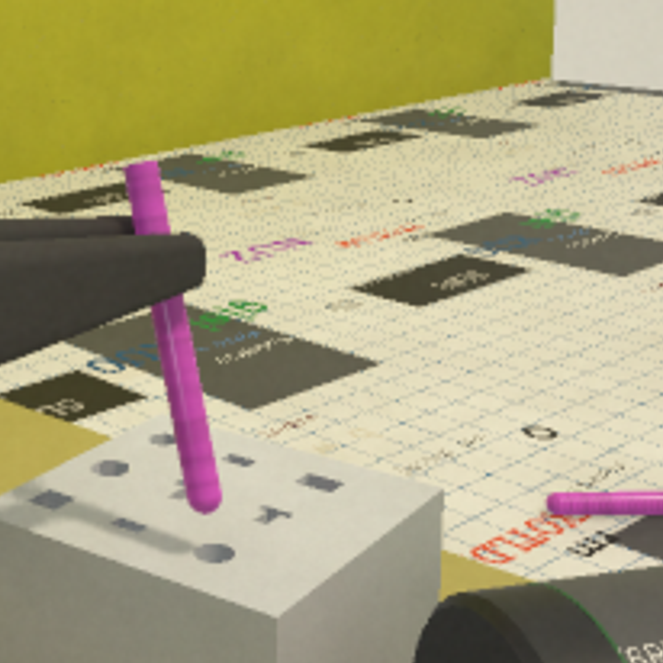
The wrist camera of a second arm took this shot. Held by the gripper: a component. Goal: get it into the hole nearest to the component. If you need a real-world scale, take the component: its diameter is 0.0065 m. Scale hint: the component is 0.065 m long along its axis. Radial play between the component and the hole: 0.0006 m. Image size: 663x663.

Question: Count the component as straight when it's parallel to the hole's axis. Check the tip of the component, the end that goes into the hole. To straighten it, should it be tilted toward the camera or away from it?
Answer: Away from it
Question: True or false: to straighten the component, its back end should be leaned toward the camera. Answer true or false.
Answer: true
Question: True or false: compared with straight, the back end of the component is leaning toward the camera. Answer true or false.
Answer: false
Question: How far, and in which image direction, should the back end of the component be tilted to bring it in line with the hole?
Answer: 11.0° to the right
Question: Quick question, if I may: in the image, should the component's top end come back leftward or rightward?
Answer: It should come back 11.0° rightward.
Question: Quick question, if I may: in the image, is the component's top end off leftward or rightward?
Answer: It is off 11.0° leftward.
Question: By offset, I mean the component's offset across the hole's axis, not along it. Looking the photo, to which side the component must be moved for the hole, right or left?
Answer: Right
